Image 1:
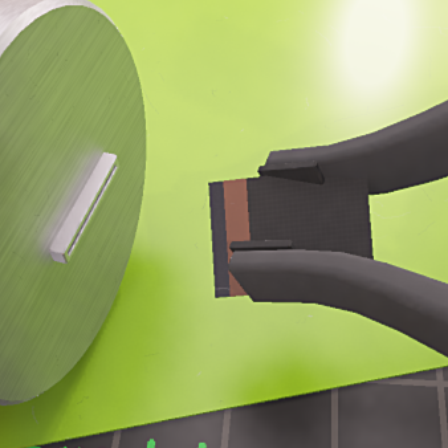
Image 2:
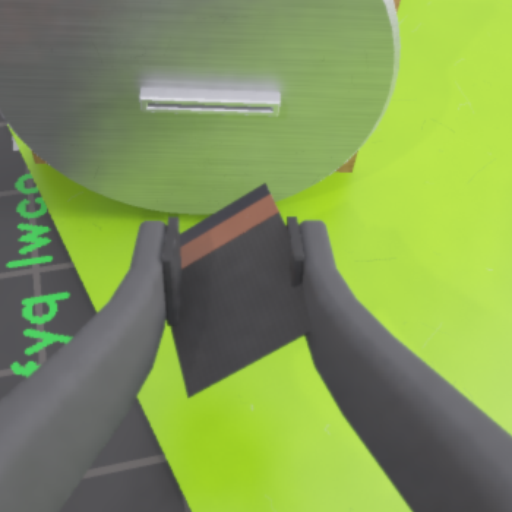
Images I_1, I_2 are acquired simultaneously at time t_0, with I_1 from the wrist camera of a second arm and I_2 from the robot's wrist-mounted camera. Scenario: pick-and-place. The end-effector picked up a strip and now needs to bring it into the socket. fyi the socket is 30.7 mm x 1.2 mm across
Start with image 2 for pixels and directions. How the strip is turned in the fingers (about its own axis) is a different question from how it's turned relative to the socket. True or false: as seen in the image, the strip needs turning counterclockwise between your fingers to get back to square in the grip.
False
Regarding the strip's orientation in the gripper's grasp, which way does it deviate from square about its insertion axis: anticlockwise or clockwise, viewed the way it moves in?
Anticlockwise
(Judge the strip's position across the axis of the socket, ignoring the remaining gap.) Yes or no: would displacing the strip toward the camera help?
Yes
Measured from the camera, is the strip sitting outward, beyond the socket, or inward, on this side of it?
Outward
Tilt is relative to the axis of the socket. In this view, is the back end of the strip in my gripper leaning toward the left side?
No
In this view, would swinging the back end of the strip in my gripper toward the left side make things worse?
No
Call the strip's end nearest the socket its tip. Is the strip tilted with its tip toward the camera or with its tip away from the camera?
It's tilted 11° with its tip away from the camera.
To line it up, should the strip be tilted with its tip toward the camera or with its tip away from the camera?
Tilt it 11° with its tip toward the camera.
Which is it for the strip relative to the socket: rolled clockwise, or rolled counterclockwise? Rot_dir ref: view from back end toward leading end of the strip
counterclockwise
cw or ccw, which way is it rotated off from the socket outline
ccw
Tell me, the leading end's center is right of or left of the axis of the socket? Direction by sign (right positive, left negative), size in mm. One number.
0
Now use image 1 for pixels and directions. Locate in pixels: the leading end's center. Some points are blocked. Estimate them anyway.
[211, 239]
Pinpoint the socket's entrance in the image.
[93, 207]
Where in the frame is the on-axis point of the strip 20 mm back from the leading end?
[288, 232]
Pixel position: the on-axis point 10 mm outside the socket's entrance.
[128, 215]
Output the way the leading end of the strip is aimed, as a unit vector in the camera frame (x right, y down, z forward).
[-0.98, 0.08, 0.20]
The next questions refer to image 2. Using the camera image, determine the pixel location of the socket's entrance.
[210, 107]
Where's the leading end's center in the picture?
[207, 218]
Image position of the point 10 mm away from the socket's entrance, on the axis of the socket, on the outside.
[209, 137]
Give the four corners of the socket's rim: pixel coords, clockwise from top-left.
[147, 104], [271, 108], [271, 111], [148, 107]
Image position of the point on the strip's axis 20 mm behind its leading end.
[229, 281]
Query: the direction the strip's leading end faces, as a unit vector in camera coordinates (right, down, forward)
[-0.26, -0.70, 0.67]
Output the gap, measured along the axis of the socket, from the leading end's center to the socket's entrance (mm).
32
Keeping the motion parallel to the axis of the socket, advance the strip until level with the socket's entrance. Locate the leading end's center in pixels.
[210, 115]
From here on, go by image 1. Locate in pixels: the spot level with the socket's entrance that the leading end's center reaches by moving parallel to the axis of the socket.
[95, 213]
